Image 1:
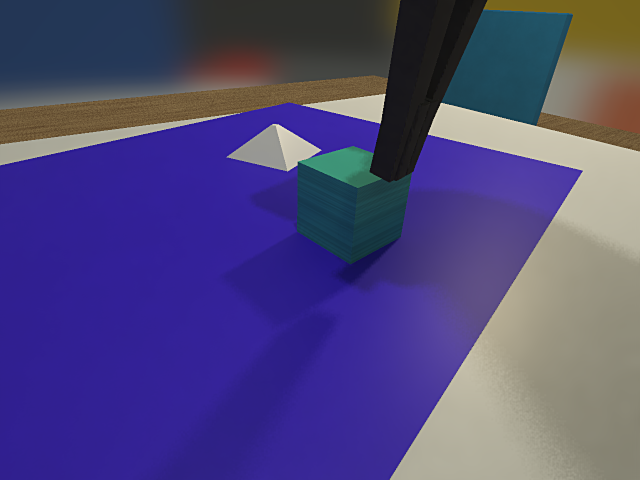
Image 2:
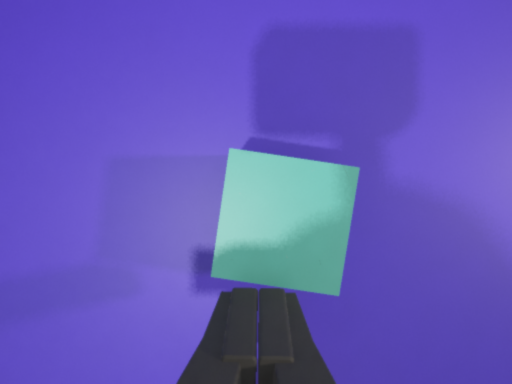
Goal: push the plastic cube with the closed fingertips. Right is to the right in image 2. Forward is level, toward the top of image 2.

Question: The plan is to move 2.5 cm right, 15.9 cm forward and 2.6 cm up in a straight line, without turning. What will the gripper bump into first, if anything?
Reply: Nothing
